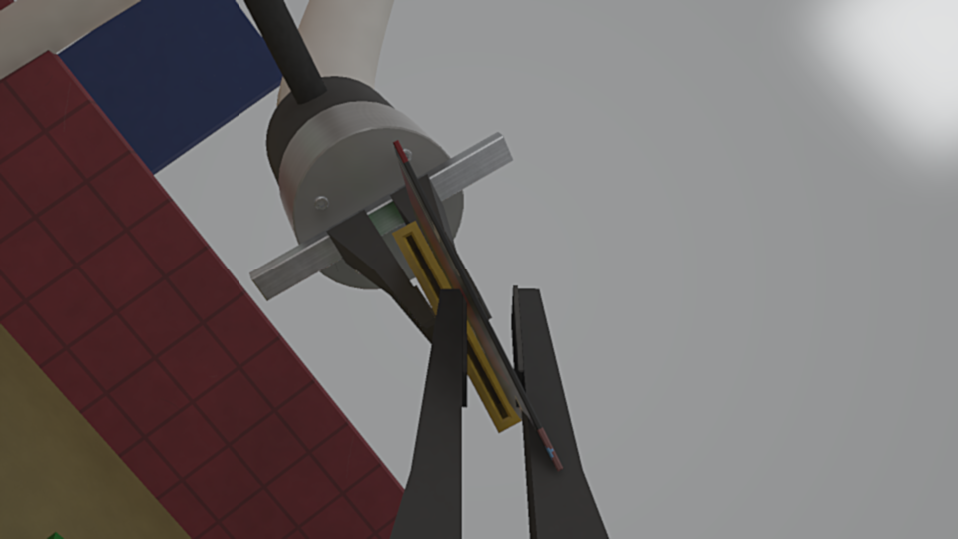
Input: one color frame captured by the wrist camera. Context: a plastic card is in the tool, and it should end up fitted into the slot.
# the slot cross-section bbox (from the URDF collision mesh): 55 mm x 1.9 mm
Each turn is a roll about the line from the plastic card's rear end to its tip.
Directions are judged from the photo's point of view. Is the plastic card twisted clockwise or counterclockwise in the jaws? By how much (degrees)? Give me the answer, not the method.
counterclockwise, 26 degrees
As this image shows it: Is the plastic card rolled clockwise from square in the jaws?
no
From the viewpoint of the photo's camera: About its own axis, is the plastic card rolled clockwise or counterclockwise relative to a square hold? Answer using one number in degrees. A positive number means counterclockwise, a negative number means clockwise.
26
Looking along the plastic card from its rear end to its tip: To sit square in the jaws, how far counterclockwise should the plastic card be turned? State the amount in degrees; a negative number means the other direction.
-26
